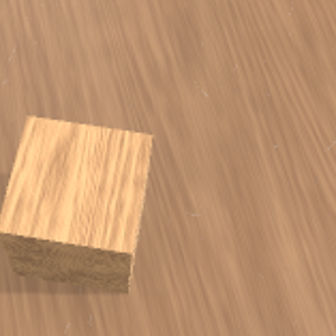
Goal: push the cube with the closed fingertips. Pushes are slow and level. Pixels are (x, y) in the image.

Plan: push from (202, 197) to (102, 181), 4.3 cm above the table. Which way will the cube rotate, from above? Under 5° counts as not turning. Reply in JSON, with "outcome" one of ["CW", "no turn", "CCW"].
{"outcome": "CCW"}
